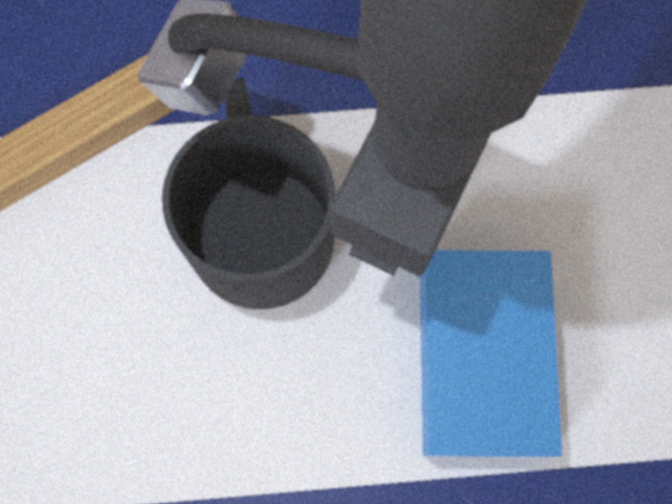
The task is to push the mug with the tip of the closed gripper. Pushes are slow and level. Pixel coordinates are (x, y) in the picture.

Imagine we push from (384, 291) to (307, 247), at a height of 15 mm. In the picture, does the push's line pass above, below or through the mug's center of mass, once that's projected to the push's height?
Through it

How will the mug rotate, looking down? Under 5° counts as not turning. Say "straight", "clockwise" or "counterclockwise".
straight
